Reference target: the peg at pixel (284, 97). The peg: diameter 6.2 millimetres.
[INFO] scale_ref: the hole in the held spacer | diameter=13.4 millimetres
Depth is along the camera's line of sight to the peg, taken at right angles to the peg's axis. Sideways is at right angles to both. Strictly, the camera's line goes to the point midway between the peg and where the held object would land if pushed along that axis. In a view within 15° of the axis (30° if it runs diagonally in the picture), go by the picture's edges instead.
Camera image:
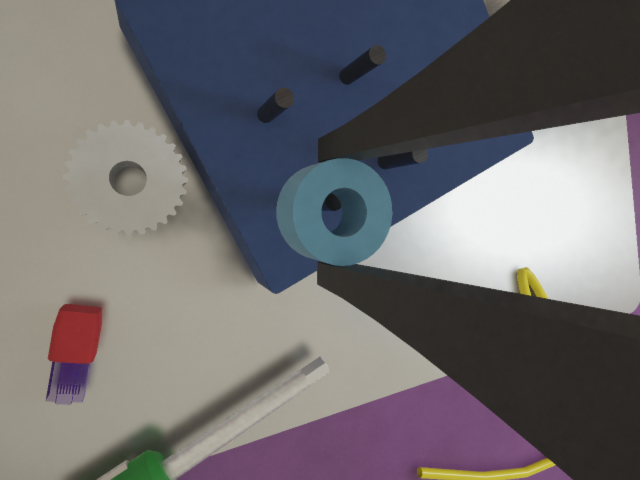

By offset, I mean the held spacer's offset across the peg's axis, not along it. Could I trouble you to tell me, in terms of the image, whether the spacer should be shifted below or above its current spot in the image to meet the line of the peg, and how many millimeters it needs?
Above, 36.5 mm
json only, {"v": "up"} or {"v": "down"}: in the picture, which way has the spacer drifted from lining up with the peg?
{"v": "down"}
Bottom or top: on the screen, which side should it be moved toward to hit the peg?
top
